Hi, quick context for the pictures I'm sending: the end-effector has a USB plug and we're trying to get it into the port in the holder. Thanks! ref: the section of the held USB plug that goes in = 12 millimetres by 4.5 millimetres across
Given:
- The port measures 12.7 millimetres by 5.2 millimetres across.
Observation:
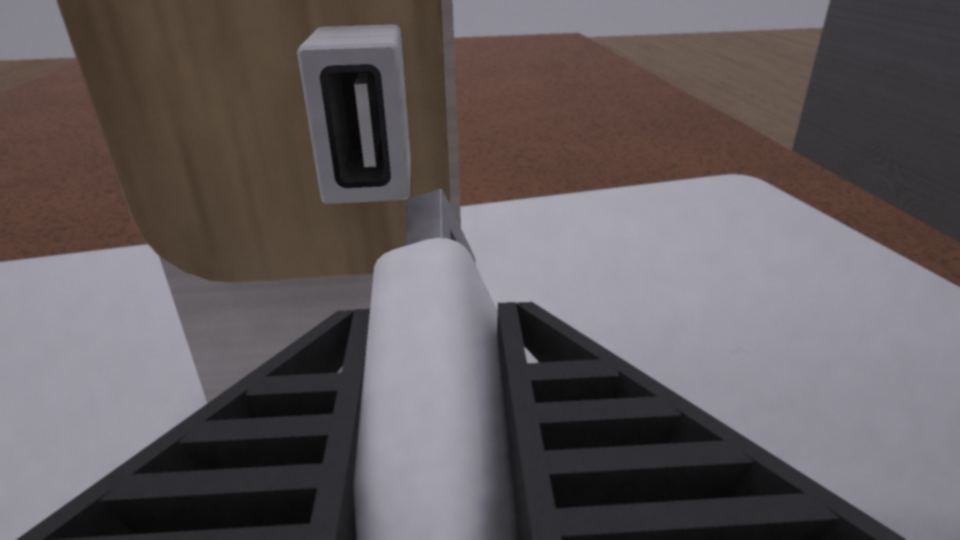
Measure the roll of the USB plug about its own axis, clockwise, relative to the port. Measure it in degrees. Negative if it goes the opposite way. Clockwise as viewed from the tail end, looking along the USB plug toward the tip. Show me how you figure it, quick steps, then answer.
Across its tip, its midline runs from (425, 234) to (459, 224)
Matched to the port, that would run from (424, 230) to (460, 228)
So it's rolled about 19° counterclockwise
=> -19

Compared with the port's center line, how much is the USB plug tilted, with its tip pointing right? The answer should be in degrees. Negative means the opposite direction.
0

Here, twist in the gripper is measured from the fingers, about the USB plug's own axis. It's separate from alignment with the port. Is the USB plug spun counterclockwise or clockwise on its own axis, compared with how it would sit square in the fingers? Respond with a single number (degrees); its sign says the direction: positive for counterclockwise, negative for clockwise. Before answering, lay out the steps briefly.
Across its tip, its midline runs from (425, 234) to (459, 224)
Square in the fingers, that would run from (424, 230) to (460, 228)
So it's rolled about 19° counterclockwise
=> +19

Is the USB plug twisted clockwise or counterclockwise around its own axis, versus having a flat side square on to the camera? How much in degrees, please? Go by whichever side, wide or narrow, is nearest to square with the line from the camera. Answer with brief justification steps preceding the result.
Across its tip, its midline runs from (425, 234) to (459, 224)
Square to the camera, that would run from (424, 229) to (460, 229)
So it's rolled about 20° counterclockwise
=> 20° counterclockwise

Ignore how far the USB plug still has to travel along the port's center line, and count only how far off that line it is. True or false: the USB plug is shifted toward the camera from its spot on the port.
False

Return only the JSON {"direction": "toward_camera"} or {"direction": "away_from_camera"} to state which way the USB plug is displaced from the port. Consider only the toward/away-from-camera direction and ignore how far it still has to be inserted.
{"direction": "away_from_camera"}

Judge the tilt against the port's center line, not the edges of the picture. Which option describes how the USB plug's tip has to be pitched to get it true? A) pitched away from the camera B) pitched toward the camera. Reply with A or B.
A

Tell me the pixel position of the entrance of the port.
(357, 129)

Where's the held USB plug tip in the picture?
(442, 229)

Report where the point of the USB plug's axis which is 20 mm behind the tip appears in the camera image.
(445, 360)

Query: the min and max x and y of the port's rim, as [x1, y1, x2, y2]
[325, 70, 385, 182]

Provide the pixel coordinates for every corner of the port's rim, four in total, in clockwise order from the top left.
(325, 72), (374, 70), (385, 180), (341, 182)

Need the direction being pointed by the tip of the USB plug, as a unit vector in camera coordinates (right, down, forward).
[-0.06, -0.70, 0.72]

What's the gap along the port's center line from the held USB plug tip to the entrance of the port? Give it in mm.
1.6 mm

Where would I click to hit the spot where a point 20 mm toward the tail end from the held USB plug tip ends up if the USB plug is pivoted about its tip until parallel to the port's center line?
(451, 322)

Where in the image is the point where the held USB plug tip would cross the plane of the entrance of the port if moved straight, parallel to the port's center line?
(442, 223)

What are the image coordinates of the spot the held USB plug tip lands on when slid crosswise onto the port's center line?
(355, 133)

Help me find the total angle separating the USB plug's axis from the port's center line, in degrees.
14
